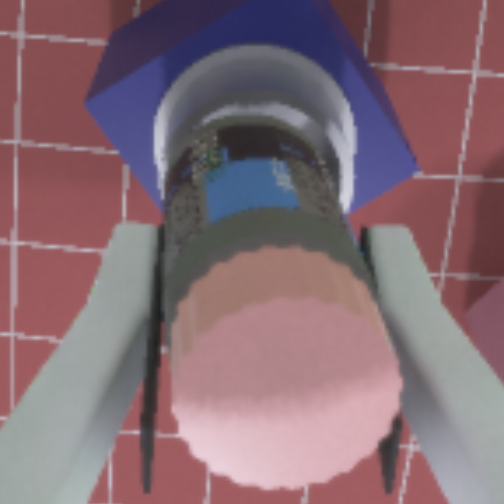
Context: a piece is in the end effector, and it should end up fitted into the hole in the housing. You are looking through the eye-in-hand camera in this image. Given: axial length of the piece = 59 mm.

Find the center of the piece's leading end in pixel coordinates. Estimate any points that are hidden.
[244, 187]
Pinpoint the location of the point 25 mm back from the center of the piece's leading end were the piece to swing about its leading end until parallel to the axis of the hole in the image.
[247, 262]
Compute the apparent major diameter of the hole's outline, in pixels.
170
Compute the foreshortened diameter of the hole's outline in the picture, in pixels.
155
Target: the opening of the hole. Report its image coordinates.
[257, 181]
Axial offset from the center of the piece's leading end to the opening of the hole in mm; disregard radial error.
3 mm
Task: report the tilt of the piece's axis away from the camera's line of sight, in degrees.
21.8
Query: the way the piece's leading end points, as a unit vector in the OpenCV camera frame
[-0.08, -0.18, 0.98]
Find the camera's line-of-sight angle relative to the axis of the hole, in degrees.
22.3
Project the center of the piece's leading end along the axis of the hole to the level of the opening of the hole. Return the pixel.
[244, 178]
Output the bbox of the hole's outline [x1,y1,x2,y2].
[172, 101, 341, 257]
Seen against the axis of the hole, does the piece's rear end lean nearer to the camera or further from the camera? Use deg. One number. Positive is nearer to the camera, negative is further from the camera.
1.0
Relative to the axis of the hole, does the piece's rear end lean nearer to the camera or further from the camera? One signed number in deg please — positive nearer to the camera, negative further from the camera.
1.0
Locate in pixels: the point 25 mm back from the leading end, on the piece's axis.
[259, 258]
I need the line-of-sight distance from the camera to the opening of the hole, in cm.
17.1 cm
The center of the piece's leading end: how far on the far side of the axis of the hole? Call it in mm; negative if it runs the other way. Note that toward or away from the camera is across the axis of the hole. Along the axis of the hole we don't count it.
-1
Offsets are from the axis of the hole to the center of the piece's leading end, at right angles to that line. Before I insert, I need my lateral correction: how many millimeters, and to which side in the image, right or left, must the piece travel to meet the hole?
2 mm, right
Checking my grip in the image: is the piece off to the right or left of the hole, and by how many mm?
Left, 2 mm
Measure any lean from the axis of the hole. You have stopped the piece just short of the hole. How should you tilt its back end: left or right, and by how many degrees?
Left, 3.4°
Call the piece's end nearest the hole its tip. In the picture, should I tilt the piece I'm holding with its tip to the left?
No
